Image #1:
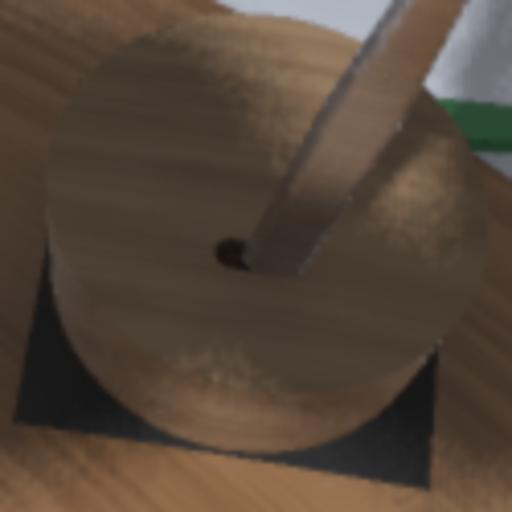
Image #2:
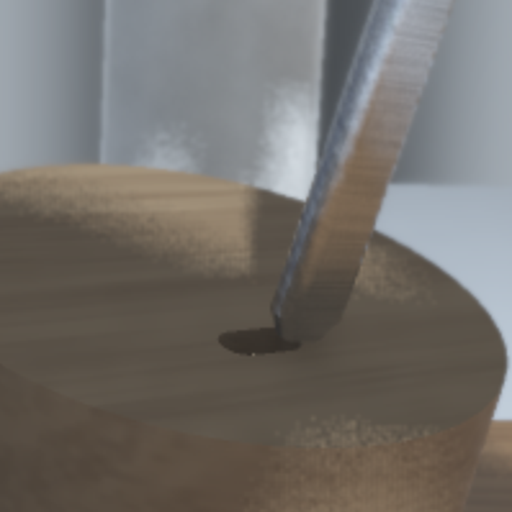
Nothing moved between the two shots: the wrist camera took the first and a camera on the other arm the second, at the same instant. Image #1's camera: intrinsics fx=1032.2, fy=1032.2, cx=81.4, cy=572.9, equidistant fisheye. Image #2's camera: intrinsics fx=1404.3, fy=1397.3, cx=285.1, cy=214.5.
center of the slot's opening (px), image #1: (248, 256)
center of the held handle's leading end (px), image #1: (268, 268)
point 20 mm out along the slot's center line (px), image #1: (263, 208)
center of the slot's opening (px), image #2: (260, 341)
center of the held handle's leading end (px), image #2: (298, 335)
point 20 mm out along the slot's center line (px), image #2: (289, 222)
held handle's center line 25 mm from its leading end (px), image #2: (350, 185)
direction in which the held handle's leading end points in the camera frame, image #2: [-0.30, 0.91, 0.29]
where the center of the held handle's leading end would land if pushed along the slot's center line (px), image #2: (294, 349)
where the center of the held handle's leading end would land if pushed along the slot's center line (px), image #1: (266, 273)
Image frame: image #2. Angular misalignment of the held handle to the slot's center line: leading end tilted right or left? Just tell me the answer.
left
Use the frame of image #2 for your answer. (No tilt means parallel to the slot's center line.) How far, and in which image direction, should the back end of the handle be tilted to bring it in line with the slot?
4° to the left
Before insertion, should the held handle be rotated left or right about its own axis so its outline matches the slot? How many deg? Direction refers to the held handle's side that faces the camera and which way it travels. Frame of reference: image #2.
left, 2°
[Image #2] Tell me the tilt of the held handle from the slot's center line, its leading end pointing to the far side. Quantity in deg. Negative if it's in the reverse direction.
-4
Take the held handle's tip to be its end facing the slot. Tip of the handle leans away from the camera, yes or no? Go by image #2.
No
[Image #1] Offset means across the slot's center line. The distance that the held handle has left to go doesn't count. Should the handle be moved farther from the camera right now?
Yes
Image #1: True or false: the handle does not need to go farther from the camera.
False
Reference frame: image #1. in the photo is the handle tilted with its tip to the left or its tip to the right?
left
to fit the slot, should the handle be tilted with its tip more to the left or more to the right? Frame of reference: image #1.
right
